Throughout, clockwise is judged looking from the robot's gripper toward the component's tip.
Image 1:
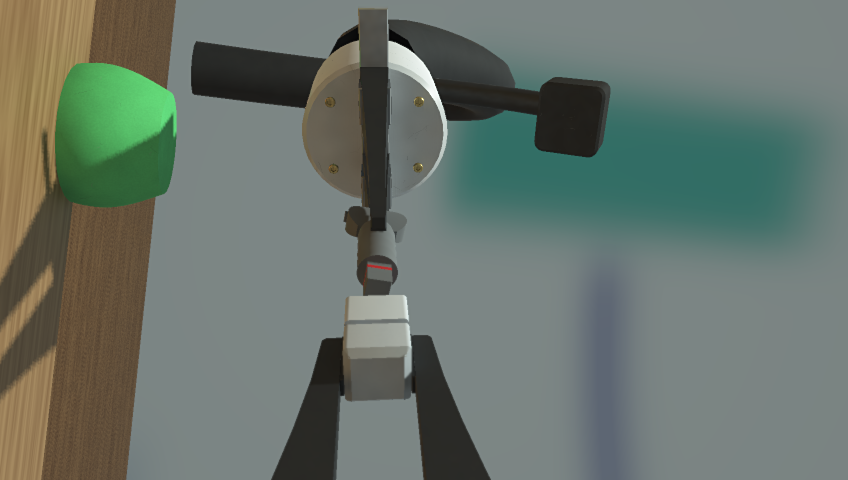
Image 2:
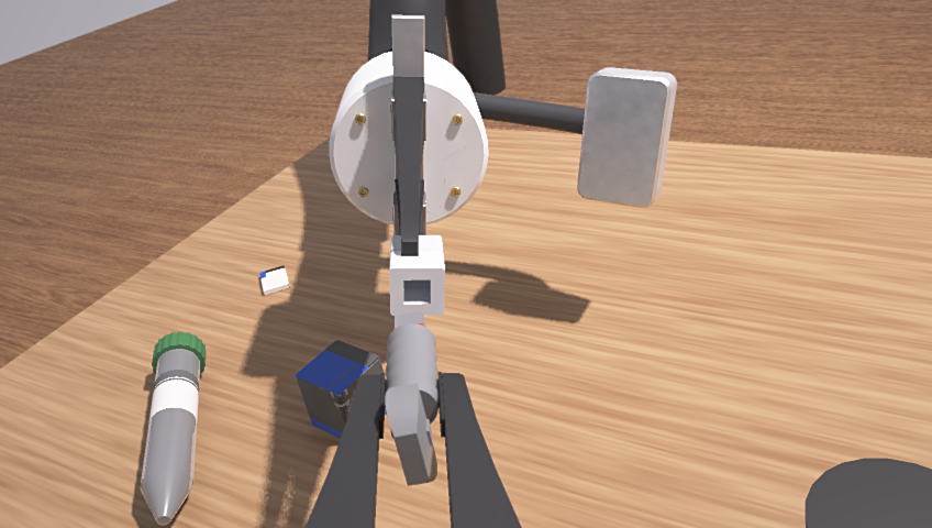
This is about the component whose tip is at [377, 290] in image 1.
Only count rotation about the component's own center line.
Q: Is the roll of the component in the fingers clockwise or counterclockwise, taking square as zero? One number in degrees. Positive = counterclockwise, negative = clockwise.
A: +12
